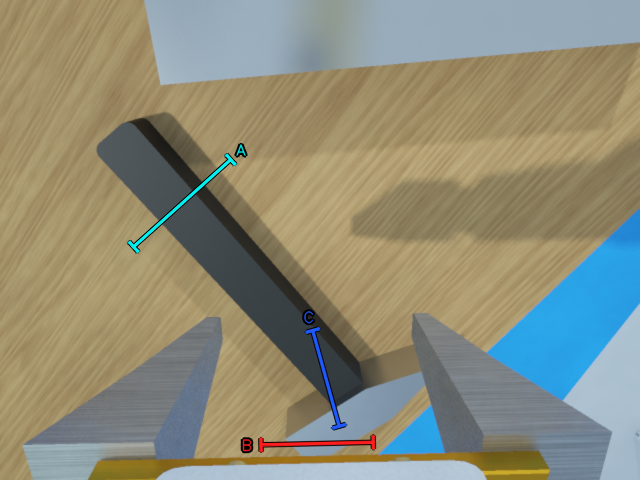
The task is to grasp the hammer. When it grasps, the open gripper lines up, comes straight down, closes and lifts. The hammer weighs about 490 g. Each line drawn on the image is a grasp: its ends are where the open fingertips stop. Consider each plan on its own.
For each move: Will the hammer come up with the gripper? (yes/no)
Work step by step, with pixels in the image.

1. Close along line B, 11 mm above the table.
Open fingertips: (260, 444) and (373, 442)
Way in: clear.
The fingers overlap it by 15 mm from their tips.
They meet a corner or a slope.
That's too steep for friction to hold.
Answer: no

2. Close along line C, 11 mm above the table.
Open fingertips: (312, 330) and (339, 426)
Way in: a finger hits the hammer at (347, 443).
Answer: no
